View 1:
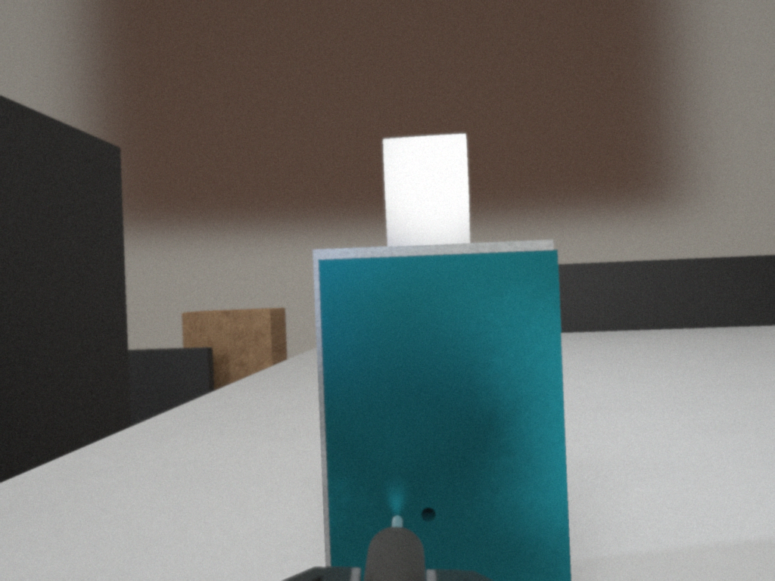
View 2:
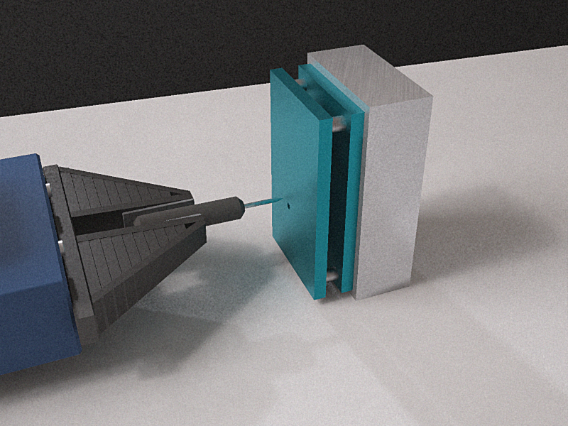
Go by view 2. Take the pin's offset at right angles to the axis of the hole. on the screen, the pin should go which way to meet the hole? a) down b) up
a
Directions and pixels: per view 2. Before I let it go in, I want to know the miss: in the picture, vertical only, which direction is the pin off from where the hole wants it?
Up
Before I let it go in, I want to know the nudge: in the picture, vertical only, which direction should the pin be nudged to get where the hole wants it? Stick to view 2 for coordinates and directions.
Down
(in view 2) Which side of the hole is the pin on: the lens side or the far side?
the far side
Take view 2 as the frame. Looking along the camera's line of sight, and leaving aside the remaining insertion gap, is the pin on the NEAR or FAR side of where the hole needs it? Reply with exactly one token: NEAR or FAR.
FAR
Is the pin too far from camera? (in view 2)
Yes
